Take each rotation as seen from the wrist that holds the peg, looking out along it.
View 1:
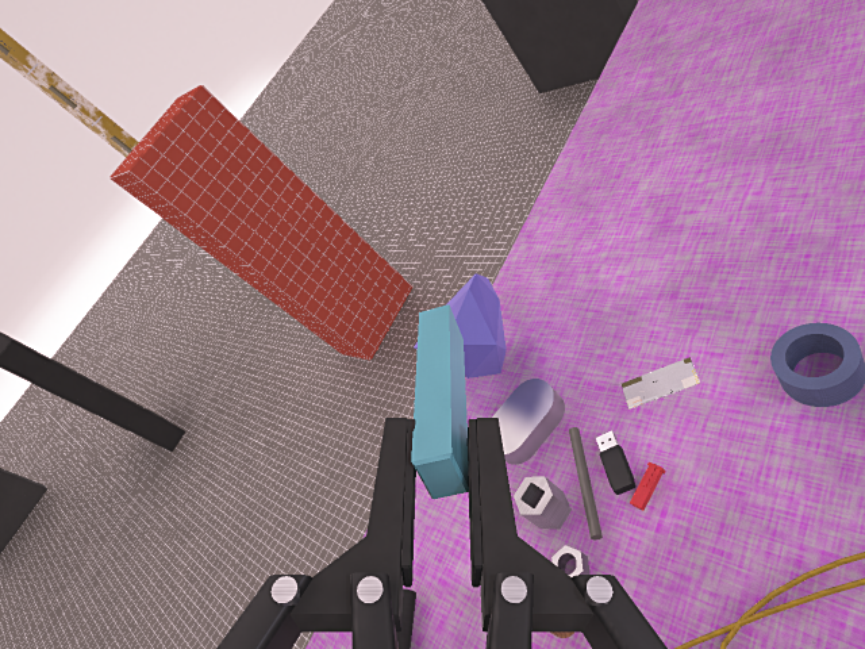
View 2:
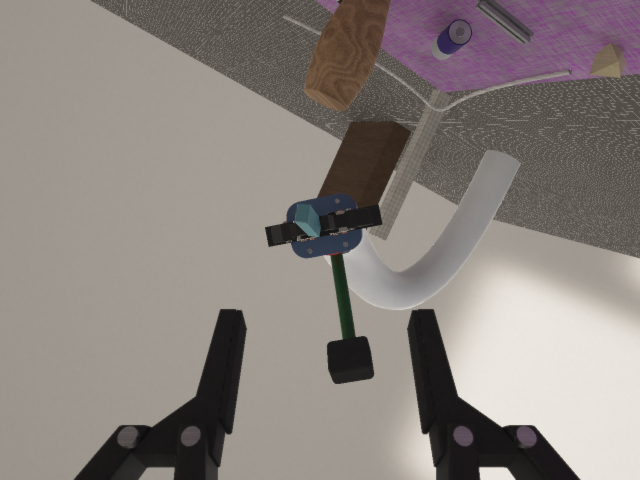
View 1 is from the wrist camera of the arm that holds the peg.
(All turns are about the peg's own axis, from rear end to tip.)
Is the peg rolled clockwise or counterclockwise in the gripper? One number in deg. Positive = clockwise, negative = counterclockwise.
-18.5
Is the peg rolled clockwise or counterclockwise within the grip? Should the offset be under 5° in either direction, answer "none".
counterclockwise
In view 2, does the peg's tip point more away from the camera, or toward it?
toward
